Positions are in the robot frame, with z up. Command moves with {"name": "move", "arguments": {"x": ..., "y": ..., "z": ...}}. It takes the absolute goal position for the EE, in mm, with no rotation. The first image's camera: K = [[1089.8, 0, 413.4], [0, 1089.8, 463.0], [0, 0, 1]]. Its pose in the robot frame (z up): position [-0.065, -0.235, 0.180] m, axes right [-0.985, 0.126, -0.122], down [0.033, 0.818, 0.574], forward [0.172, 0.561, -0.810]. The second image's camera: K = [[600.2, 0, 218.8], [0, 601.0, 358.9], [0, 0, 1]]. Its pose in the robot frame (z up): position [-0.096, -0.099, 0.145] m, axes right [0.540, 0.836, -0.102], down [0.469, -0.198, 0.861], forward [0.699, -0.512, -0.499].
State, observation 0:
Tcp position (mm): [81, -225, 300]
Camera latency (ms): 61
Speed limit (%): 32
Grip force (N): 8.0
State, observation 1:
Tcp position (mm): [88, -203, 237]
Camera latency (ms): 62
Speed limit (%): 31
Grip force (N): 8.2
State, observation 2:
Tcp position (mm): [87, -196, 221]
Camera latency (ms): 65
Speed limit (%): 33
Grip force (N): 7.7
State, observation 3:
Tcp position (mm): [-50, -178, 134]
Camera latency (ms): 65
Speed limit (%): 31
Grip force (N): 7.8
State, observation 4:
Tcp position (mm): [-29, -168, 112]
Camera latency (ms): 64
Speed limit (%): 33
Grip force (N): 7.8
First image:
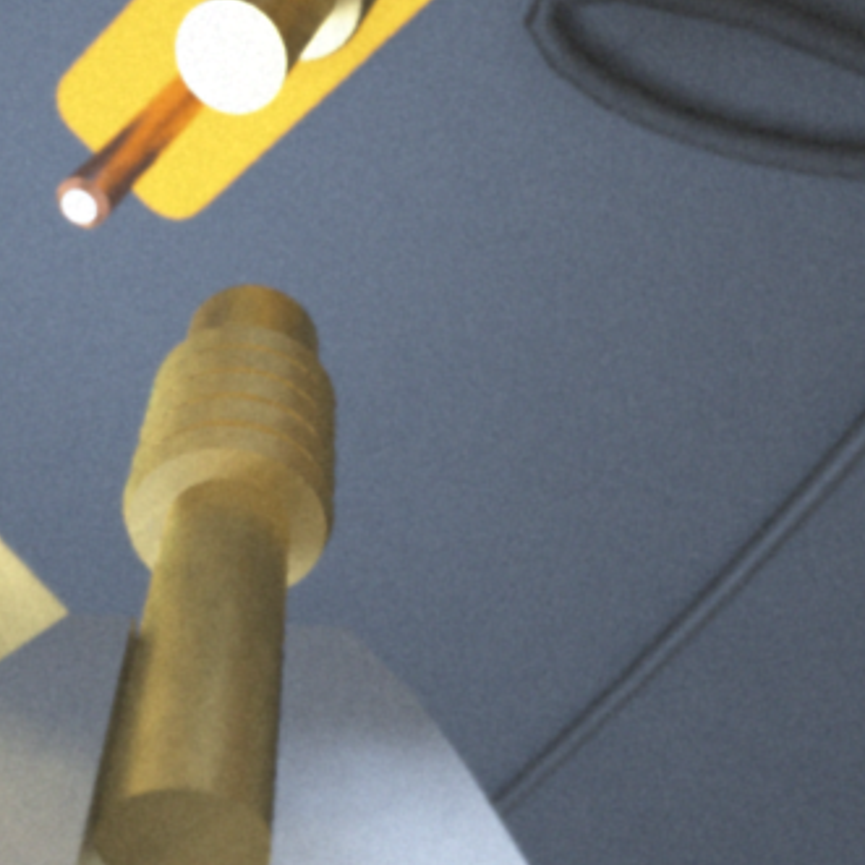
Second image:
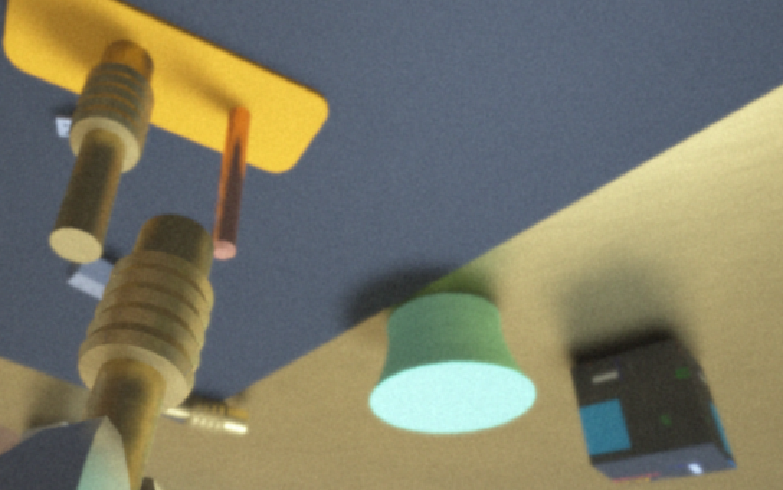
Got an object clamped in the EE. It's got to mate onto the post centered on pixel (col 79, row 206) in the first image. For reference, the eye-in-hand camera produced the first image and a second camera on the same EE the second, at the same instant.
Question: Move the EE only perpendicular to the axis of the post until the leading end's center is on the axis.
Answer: {"name": "move", "arguments": {"x": 2, "y": -179, "z": 112}}
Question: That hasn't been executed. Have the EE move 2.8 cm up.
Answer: {"name": "move", "arguments": {"x": -29, "y": -168, "z": 140}}
